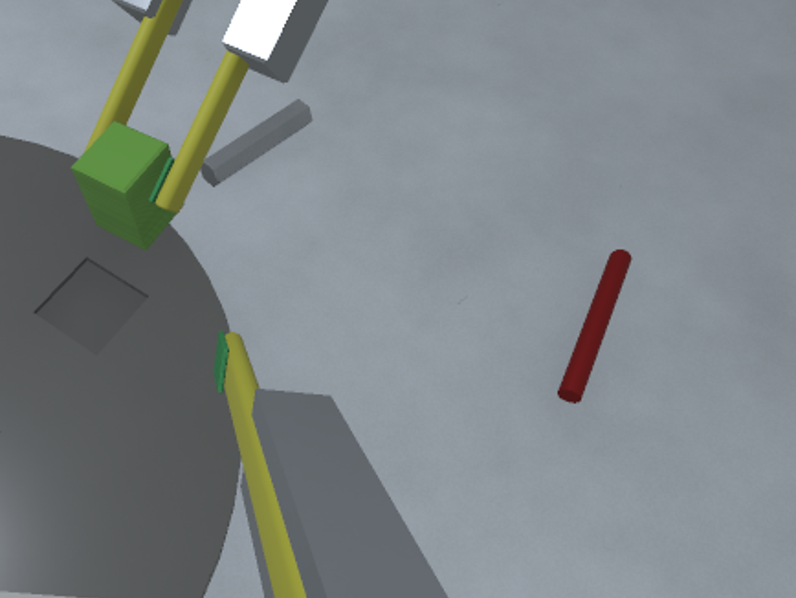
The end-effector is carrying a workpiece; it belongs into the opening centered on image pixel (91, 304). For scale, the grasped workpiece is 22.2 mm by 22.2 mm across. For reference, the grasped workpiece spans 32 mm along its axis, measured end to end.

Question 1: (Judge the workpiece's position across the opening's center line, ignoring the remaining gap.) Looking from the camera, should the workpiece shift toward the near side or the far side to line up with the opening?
Near side

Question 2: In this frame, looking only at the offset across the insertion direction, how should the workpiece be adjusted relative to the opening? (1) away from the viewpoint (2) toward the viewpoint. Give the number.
2

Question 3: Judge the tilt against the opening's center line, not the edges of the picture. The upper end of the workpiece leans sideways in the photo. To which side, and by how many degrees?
Left, 9°

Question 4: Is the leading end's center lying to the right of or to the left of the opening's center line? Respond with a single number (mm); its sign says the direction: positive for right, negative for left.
+21.2

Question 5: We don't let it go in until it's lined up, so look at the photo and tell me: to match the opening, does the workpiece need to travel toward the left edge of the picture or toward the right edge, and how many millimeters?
Toward the left edge, 21.2 mm
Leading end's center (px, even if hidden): (140, 216)
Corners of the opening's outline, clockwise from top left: (86, 256), (149, 296), (96, 355), (33, 312)
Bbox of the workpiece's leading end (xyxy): [100, 185, 181, 249]
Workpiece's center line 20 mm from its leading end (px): (127, 178)
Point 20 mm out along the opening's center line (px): (83, 270)
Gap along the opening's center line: 3.3 mm
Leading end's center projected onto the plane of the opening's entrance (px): (141, 222)
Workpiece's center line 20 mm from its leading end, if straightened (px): (136, 178)
